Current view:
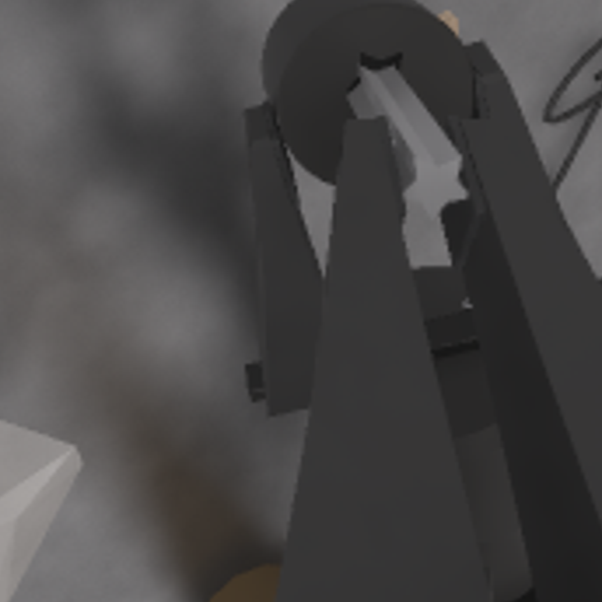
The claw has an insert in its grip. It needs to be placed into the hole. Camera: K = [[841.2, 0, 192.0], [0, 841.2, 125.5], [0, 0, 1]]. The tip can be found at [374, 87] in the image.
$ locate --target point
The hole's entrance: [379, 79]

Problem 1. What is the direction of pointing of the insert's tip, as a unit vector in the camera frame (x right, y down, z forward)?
[0.01, -0.35, 0.94]

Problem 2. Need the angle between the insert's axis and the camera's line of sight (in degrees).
21°

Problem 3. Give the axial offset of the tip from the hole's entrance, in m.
0.0010 m

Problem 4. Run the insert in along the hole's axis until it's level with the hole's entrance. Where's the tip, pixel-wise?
[373, 86]

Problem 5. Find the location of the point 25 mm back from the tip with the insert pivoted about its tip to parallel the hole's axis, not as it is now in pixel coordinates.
[403, 126]

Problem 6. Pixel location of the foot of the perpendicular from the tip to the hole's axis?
[380, 80]

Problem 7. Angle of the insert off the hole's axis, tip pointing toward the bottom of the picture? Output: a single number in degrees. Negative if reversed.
1

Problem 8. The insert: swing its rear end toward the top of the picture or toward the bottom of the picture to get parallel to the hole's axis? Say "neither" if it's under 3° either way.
neither

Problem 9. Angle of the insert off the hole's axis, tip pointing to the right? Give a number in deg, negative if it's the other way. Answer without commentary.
3

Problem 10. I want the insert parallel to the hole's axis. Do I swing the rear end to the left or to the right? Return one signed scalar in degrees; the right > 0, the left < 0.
3
